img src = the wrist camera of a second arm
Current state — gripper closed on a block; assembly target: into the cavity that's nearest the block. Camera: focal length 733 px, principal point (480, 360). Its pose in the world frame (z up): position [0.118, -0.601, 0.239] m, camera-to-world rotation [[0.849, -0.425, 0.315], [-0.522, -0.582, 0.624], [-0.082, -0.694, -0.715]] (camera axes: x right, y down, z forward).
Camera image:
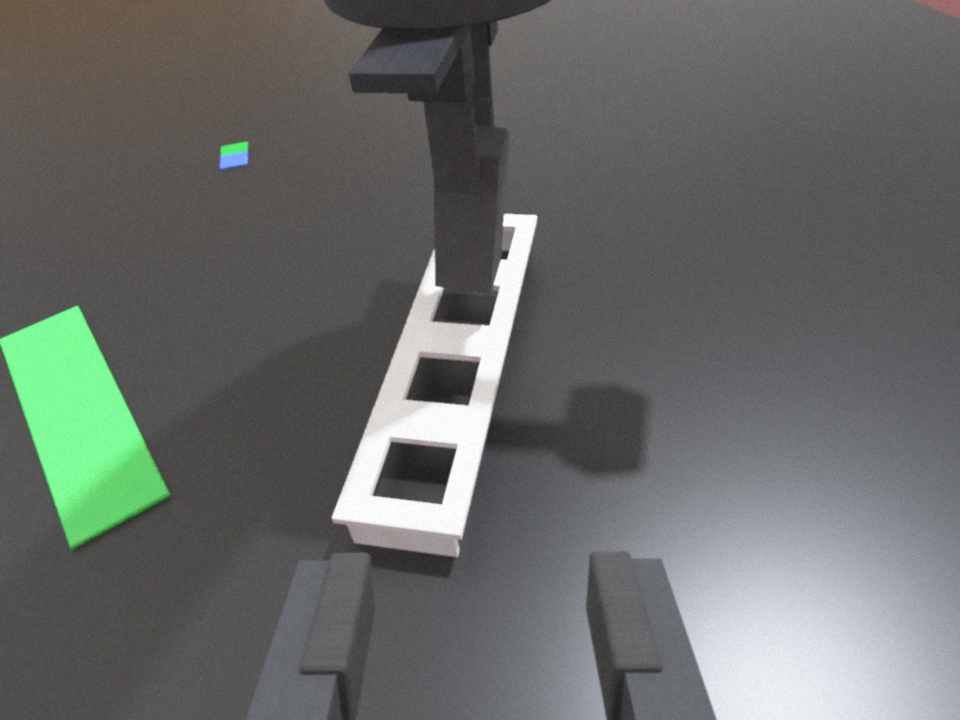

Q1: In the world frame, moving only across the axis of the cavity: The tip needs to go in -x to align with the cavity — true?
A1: Yes
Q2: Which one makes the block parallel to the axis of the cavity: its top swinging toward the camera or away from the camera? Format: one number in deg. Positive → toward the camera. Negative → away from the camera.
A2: 0.8
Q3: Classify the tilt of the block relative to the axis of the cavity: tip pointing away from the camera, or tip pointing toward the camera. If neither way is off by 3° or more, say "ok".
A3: ok
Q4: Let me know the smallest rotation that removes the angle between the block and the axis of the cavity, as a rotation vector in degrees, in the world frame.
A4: [-2, -7, 0]
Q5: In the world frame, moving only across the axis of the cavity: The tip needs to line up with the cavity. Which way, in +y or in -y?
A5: +y
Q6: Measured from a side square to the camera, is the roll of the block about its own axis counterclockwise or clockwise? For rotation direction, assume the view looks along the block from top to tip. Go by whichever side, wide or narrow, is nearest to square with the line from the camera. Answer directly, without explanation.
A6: Clockwise
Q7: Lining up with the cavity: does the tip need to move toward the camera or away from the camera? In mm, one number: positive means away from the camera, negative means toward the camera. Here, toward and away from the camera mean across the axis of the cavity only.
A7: 0
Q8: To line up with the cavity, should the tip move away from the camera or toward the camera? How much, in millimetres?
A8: 0 mm
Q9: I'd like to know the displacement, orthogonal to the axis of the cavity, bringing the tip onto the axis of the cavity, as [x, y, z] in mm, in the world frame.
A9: [-2.3, 1.5, 0.0]
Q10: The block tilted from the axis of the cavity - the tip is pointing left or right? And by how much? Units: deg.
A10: Left, 7.0°
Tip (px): (468, 274)
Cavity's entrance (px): (465, 303)
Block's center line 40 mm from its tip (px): (471, 195)
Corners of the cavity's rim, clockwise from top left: (443, 281), (500, 285), (490, 326), (429, 321)
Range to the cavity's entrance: 33.3 cm
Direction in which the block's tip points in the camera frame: [-0.04, 0.71, 0.70]
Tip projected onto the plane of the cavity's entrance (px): (471, 302)
